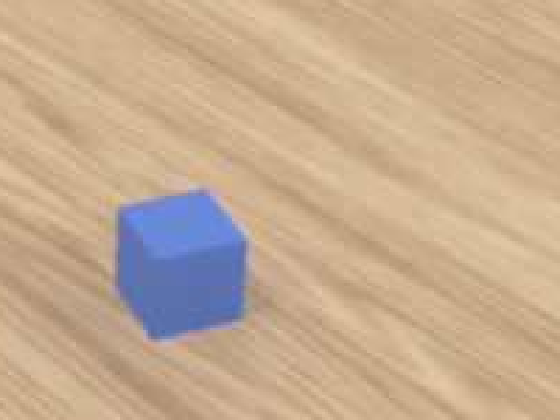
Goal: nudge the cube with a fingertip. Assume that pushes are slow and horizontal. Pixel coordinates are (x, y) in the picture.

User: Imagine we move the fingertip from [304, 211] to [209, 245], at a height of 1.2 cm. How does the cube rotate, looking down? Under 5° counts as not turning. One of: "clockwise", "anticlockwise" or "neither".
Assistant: neither
